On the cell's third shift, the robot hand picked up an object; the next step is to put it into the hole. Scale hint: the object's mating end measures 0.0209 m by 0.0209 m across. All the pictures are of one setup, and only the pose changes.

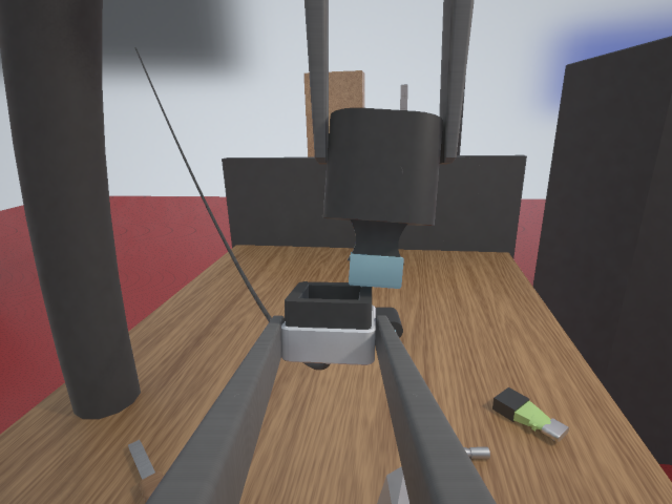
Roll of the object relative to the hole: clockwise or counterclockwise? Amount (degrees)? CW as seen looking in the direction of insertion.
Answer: counterclockwise, 3 degrees

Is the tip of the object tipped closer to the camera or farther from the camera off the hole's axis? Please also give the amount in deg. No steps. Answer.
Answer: closer, 6 degrees

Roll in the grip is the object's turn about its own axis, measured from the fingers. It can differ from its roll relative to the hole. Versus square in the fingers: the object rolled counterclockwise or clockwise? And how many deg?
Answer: 0 degrees

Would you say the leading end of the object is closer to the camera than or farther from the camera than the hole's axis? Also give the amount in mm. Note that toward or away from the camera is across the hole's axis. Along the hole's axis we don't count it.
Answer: farther, 1.2 mm

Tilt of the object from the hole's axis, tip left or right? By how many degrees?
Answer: left, 4 degrees

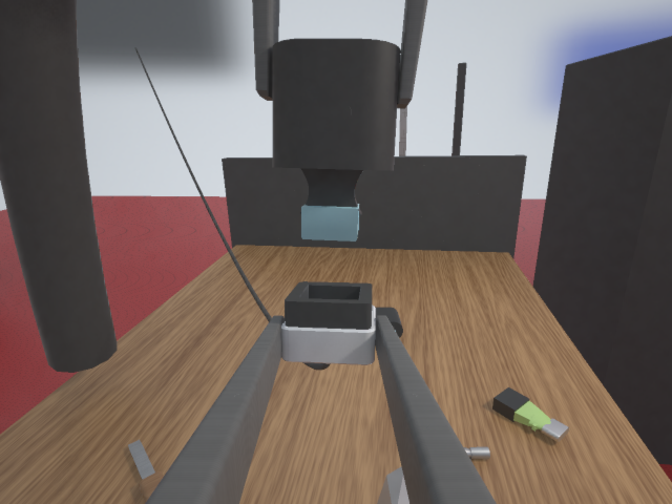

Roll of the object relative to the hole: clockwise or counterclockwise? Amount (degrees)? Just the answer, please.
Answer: counterclockwise, 1 degree

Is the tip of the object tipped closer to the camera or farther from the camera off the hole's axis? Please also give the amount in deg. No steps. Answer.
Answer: farther, 3 degrees

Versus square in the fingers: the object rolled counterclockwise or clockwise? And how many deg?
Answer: 0 degrees

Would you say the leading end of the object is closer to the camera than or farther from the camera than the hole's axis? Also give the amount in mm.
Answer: closer, 5.6 mm

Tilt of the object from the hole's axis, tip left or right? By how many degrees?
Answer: left, 1 degree

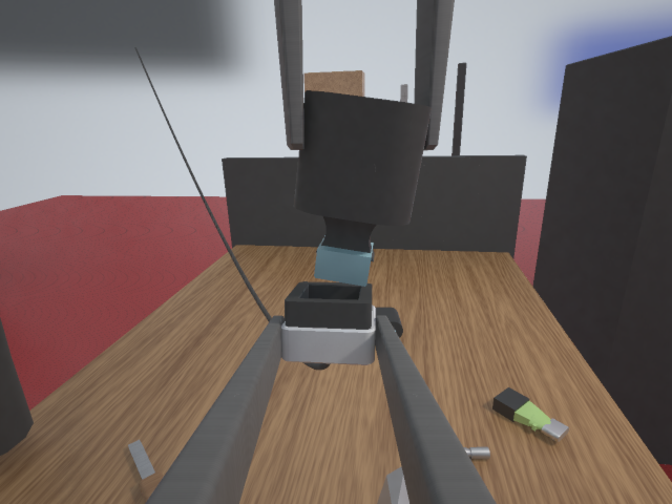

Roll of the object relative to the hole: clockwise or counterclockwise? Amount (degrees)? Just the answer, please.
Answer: clockwise, 1 degree

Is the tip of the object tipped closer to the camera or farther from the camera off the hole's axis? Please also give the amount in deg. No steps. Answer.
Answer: farther, 9 degrees

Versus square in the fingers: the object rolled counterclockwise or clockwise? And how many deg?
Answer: clockwise, 20 degrees

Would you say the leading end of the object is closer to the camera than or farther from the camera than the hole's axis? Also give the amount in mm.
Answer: closer, 0.9 mm

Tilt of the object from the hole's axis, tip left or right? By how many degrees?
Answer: left, 7 degrees

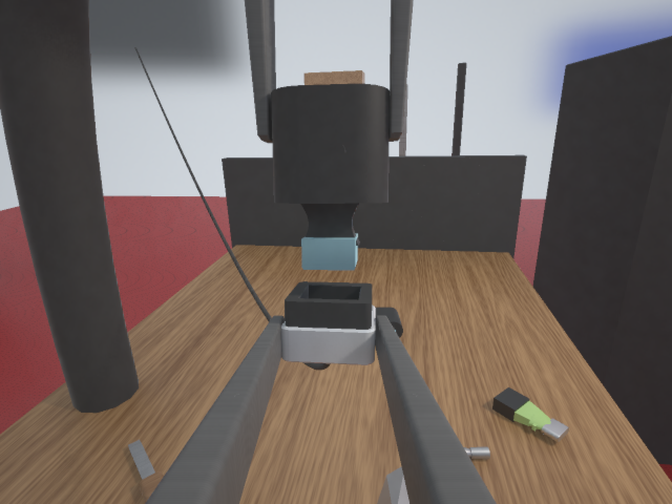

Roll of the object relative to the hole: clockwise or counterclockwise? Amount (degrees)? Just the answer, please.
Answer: 0 degrees

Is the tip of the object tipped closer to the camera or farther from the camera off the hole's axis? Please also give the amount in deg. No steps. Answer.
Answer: 0 degrees

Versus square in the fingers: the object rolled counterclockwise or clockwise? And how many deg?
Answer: 0 degrees

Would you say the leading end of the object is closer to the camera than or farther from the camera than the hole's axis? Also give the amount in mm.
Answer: closer, 0.1 mm

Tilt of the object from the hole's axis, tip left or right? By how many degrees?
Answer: 0 degrees

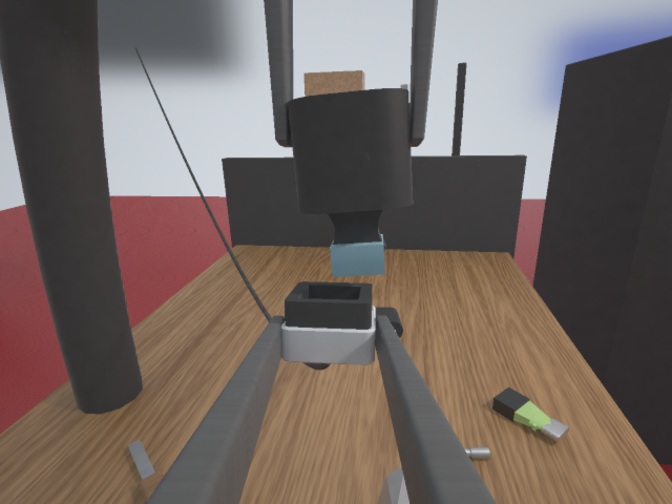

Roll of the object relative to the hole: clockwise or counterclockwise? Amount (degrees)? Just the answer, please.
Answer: 0 degrees

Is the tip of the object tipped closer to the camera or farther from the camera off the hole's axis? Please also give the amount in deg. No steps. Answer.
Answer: farther, 4 degrees

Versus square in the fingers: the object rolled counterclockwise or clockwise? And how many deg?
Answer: 0 degrees

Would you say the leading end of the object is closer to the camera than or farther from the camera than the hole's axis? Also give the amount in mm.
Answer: farther, 1.8 mm

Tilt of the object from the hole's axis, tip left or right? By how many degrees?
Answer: right, 5 degrees

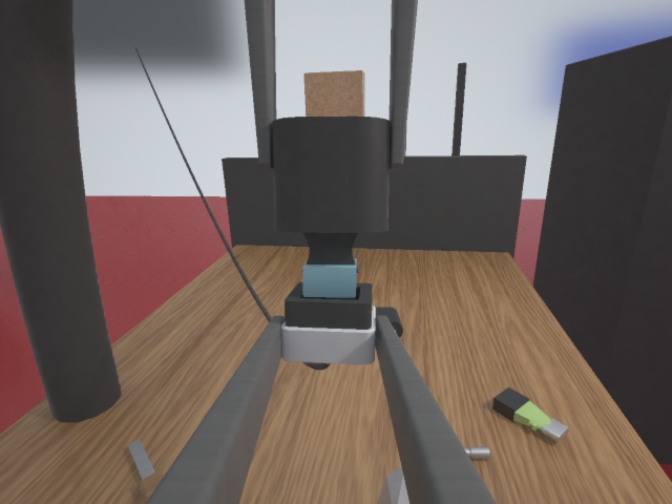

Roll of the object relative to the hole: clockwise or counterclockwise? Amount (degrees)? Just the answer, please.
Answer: counterclockwise, 3 degrees

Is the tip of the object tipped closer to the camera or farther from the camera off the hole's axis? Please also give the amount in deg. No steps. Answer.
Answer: 0 degrees

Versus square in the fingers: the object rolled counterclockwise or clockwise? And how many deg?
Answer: 0 degrees

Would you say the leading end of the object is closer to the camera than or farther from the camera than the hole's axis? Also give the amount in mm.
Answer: closer, 0.2 mm

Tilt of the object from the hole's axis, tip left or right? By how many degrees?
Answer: 0 degrees
